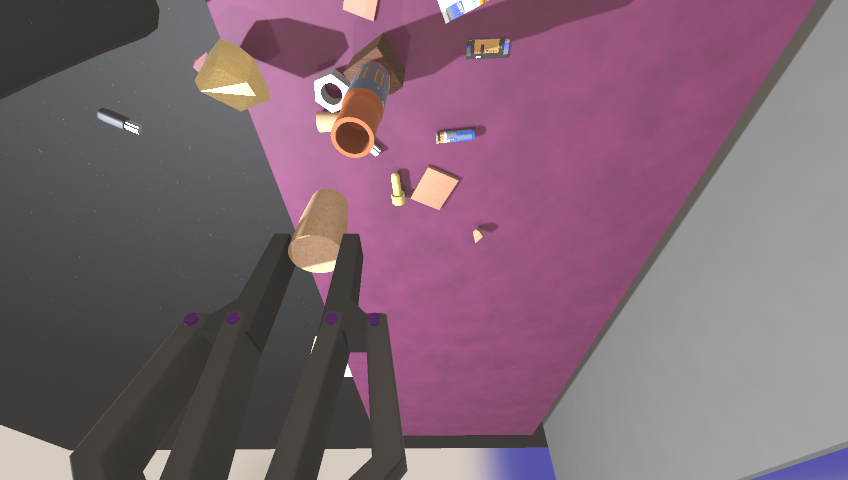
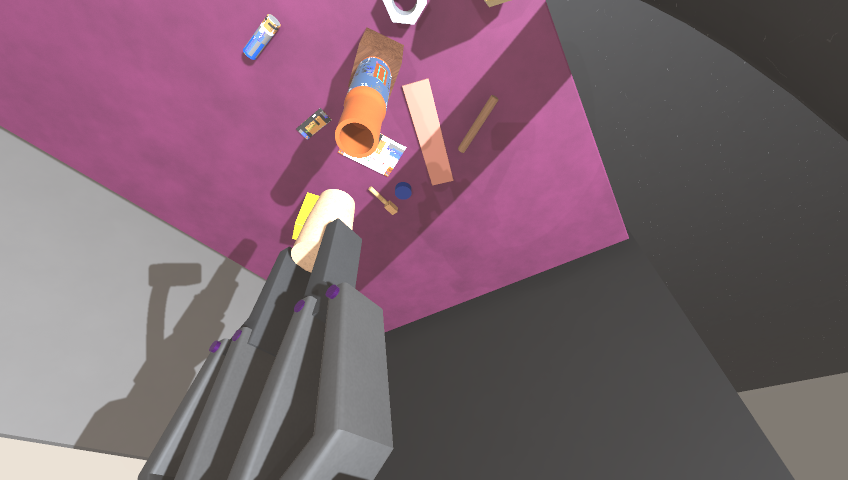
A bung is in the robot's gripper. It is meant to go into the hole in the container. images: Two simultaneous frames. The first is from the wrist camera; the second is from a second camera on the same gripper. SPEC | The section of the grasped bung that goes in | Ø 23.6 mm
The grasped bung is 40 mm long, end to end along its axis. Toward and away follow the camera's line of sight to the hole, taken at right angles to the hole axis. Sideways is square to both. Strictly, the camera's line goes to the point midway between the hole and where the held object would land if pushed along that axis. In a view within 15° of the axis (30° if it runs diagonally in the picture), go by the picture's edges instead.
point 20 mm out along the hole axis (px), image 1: (347, 151)
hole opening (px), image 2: (356, 139)
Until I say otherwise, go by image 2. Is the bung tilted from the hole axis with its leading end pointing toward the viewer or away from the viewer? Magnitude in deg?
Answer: 2.9 degrees toward
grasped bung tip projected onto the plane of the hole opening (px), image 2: (355, 136)
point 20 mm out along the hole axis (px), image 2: (352, 153)
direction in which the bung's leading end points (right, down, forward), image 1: [-0.06, -0.68, 0.73]
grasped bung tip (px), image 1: (329, 203)
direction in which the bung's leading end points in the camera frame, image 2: [0.04, -0.73, 0.68]
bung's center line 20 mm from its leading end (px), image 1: (323, 227)
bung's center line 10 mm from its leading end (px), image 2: (333, 215)
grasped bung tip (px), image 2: (337, 203)
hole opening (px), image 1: (352, 138)
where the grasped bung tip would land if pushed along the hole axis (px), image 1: (351, 140)
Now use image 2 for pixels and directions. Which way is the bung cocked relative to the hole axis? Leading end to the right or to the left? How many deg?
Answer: 1.9 degrees right
